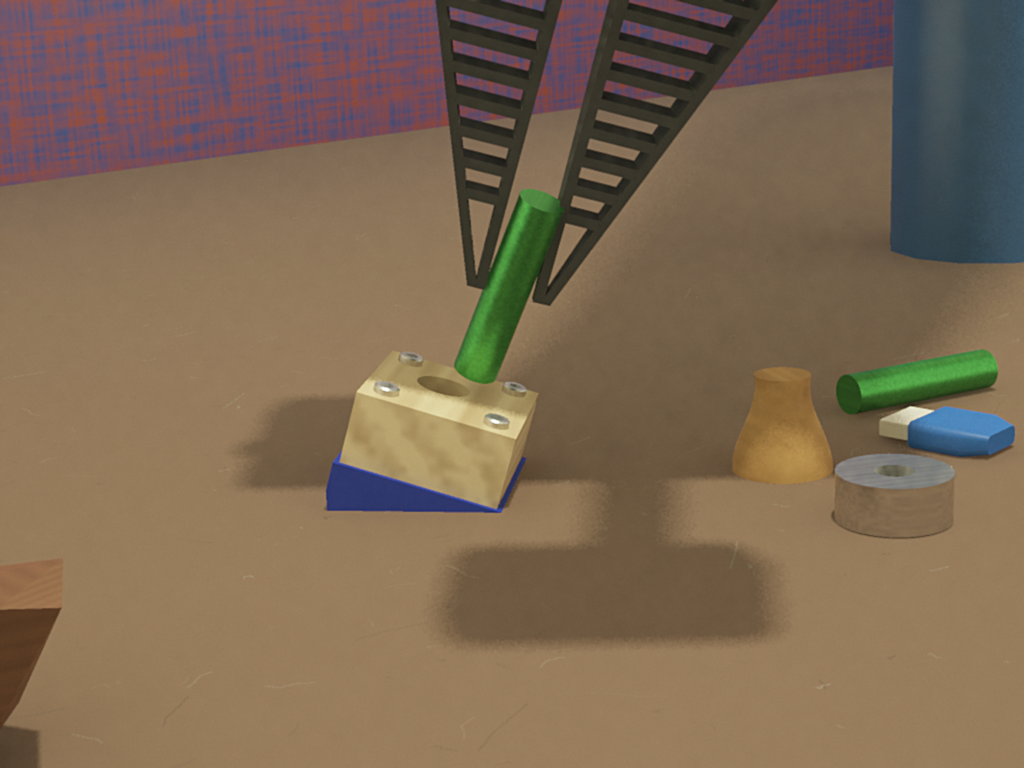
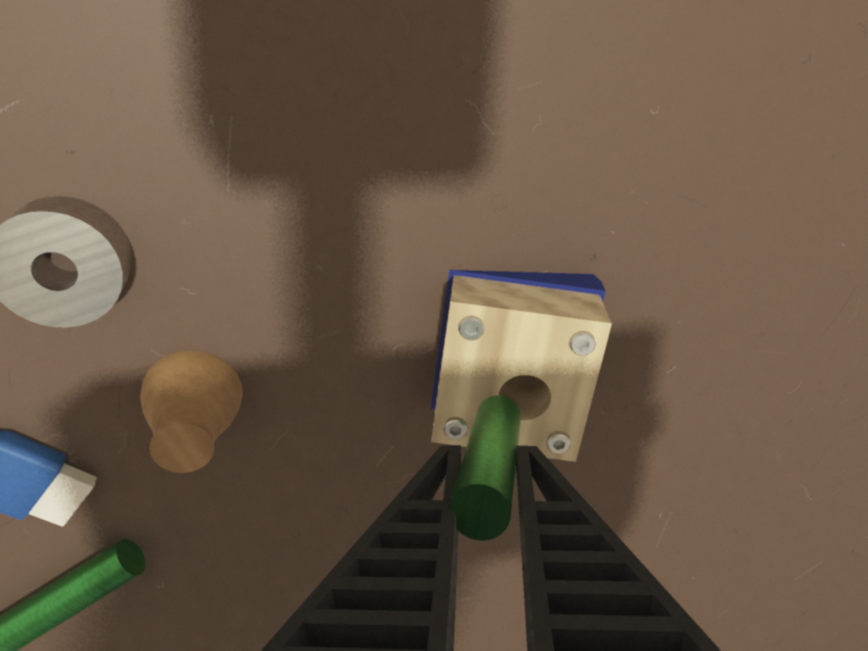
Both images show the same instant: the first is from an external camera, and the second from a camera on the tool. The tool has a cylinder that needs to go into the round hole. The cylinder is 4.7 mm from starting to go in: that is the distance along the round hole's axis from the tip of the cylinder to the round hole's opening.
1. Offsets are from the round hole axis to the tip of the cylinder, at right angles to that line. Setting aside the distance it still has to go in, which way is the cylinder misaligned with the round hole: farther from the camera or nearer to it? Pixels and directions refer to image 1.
Farther

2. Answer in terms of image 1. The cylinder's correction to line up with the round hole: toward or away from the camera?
Toward

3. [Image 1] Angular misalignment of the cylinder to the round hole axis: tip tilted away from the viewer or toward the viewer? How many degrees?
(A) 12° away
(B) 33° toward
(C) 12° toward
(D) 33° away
A

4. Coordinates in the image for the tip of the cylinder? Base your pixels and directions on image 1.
(475, 370)

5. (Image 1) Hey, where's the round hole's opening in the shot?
(443, 386)

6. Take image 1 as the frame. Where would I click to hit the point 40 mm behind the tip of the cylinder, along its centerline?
(533, 222)

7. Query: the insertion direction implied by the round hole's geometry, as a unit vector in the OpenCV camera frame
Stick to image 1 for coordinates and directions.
[-0.25, 0.93, 0.28]

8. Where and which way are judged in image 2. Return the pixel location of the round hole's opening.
(524, 397)

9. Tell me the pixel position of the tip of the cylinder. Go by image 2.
(498, 416)

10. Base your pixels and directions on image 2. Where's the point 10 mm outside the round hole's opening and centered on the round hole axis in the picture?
(527, 421)

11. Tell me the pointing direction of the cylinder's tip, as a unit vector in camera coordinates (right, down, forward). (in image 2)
[0.16, -0.22, 0.96]

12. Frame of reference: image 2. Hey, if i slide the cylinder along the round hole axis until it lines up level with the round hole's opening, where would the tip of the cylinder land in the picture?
(498, 405)

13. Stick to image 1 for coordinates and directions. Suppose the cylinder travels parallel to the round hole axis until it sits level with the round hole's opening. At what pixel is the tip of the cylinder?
(470, 389)

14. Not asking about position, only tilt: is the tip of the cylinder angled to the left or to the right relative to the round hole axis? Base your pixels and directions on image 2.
right

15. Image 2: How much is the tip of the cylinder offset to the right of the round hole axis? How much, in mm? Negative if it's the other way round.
-6.4

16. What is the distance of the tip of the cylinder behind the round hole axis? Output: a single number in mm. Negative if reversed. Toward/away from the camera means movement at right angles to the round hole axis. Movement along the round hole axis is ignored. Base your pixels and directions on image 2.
1.7

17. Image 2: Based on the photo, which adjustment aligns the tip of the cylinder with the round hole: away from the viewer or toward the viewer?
toward
